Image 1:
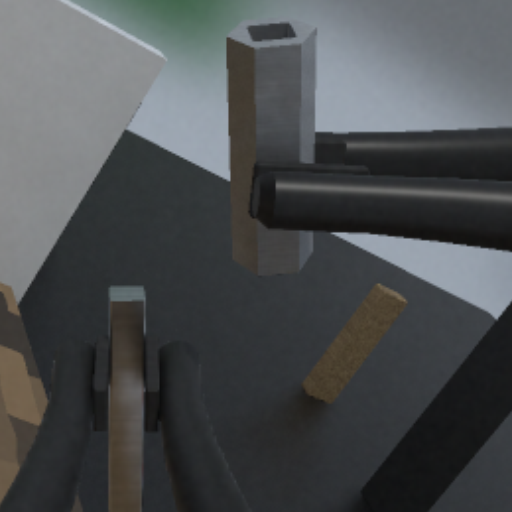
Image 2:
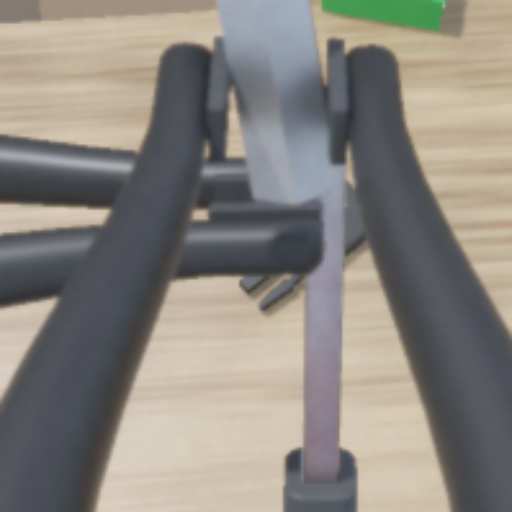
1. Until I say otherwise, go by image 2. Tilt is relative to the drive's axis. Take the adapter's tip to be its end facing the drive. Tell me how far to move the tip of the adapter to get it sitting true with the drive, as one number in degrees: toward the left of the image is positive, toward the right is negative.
10°

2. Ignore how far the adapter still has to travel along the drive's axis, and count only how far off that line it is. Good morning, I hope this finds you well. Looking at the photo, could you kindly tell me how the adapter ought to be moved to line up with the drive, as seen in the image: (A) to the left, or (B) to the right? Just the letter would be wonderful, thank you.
B

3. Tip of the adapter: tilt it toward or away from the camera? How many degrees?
Away, 5°

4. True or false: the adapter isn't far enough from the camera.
True

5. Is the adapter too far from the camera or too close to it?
Too close to the camera, by 25.0 mm.
